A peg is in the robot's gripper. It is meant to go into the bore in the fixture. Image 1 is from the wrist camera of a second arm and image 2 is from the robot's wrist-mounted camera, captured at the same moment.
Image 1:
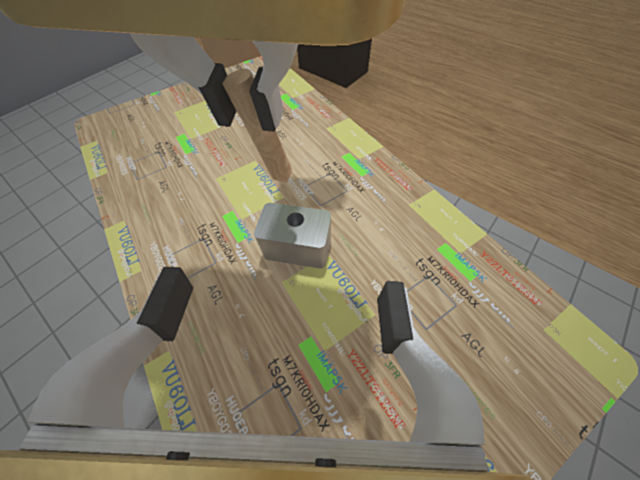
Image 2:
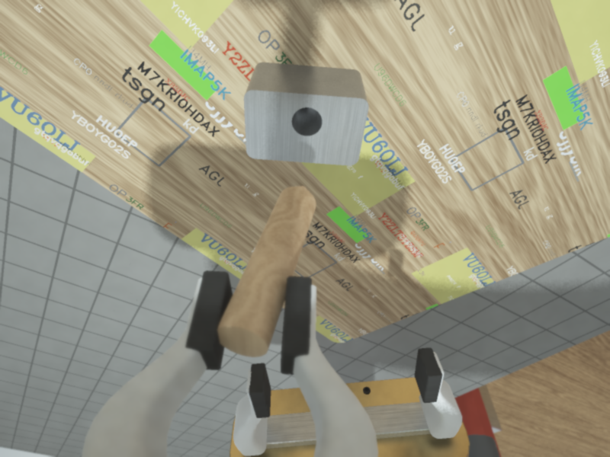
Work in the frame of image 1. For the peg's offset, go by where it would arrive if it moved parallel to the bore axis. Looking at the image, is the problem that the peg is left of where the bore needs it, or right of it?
It's left of it.
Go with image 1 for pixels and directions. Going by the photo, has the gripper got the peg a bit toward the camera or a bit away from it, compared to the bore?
A bit toward the camera, 4.1 mm.
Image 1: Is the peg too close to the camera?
Yes.
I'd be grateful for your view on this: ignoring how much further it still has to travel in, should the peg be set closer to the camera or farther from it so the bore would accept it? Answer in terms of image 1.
farther
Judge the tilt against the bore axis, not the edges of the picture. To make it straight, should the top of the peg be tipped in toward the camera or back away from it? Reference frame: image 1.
It should be tipped 3.6 degrees in toward the camera.
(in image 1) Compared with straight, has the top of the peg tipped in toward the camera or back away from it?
It has tipped 3.6 degrees back away from the camera.
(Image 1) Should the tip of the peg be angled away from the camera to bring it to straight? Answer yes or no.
yes
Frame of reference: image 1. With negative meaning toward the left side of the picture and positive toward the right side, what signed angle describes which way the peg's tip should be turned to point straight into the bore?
-11.0°
